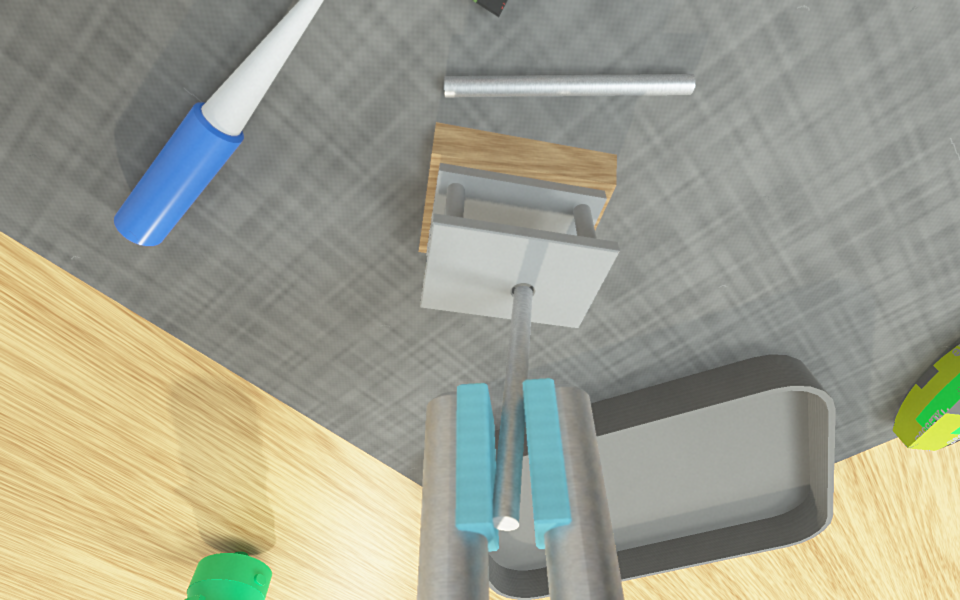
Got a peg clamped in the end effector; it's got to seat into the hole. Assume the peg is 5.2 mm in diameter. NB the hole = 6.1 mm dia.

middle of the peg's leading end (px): [523, 293]
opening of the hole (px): [522, 291]
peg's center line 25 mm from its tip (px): [517, 360]
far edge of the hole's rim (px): [523, 298]
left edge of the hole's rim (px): [511, 292]
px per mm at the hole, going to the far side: 2.4
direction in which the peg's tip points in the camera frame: [0.12, -0.65, 0.75]
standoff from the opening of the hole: 0.6 mm
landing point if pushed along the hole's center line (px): [523, 291]
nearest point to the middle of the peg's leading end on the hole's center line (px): [522, 293]
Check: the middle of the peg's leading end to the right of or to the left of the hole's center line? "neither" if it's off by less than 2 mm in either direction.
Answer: neither
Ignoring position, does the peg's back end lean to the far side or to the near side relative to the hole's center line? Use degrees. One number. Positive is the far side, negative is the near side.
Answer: -8
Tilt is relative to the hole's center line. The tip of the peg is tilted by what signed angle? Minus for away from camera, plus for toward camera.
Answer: -8°
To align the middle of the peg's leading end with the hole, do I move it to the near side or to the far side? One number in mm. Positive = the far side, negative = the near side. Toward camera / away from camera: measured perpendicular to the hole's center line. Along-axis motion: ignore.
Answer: 0.1
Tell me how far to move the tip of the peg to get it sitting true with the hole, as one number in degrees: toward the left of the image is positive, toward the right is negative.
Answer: 5°
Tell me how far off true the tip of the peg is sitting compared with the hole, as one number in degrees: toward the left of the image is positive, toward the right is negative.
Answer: -5°
